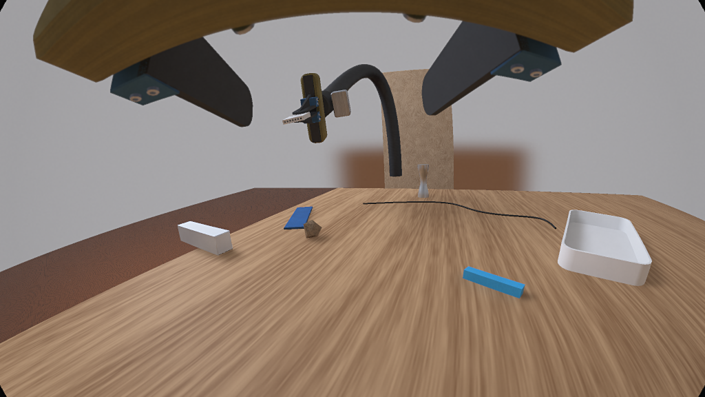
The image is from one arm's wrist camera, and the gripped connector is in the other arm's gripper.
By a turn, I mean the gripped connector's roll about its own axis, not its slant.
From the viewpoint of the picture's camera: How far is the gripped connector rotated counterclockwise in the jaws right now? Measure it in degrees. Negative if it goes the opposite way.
5

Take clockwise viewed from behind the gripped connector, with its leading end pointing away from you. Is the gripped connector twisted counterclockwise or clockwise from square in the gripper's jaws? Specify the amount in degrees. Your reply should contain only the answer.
5 deg clockwise

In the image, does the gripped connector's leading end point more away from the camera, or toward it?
toward
